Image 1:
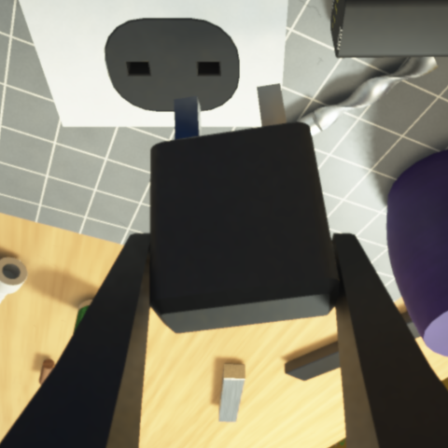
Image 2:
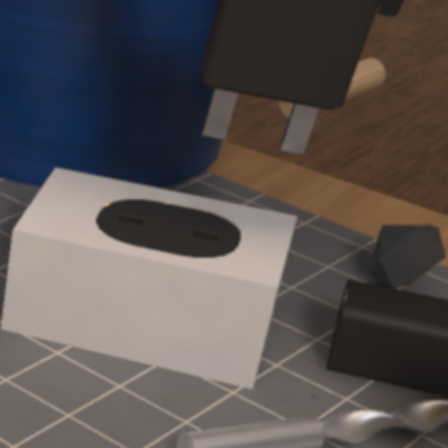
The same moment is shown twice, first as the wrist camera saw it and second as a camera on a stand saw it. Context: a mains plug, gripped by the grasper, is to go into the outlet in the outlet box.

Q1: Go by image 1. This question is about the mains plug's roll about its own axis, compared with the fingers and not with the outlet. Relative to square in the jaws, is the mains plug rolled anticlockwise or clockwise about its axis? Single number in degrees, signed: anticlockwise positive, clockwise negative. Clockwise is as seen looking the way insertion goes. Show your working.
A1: Across its leading end, its midline runs from (175,103) to (280,87)
Square in the fingers, that would run from (174,98) to (280,92)
So it's rolled about 7° anticlockwise
Answer: 7

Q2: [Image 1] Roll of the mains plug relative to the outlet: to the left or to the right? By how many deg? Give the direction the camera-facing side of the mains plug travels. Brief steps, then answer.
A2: Across its leading end, its midline runs from (175,103) to (280,87)
Matched to the outlet, that would run from (174,98) to (280,92)
So it's rolled about 8° to the left
Answer: 8 deg left

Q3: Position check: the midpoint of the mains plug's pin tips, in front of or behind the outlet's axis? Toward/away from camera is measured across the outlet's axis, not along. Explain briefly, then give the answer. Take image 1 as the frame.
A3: Image 1: leading end at (227,95), outlet at (173,68)
Image 2: leading end at (252,142), outlet at (168,226)
Let g be the gap along the axis, d the offset away from image 1's camera, and s the offset to the right in image 1
s ≈ 16.1 mm
In image 1 it looks 4.0 mm out along the axis: 0.57 g + 0.82 d - 0.07 s = 4.0
In image 2 it looks 27.3 mm out along the axis: 0.9 g - 0.42 d - 0.1 s = 27.3
Solving: g = 26.5 mm, d = -12.1 mm
Answer: In front

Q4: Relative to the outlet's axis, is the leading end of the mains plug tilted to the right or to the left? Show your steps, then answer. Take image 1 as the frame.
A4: Leading end at (227,95)
50 mm back along its center line: (243,263)
If it were straight, that would be at (223,245)
The difference has a component of 23.7 px to the right
At about 4.67 px/mm, that's 23.7 / 4.67 = 5.1 mm
Its rear end leans asin(5.1 / 50) = 6° that way, so its leading end points to the left
Answer: Left

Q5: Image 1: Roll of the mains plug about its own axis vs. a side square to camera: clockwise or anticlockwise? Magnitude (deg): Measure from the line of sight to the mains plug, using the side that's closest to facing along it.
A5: 5 deg anticlockwise

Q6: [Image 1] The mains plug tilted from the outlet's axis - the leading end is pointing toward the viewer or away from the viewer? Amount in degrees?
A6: 8 deg toward

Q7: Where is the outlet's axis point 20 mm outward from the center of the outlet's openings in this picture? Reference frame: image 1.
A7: (167,109)

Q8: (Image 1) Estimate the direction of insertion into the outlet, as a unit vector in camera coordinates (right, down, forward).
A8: [0.00, -0.79, 0.61]

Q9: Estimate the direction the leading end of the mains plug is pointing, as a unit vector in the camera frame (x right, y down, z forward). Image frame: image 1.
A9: [-0.08, -0.87, 0.48]

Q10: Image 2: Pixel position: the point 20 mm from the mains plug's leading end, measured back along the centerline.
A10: (271,80)

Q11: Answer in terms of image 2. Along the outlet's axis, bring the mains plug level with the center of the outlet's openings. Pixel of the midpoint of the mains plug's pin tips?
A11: (233,225)

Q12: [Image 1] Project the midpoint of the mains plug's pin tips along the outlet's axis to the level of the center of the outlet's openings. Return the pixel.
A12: (229,39)
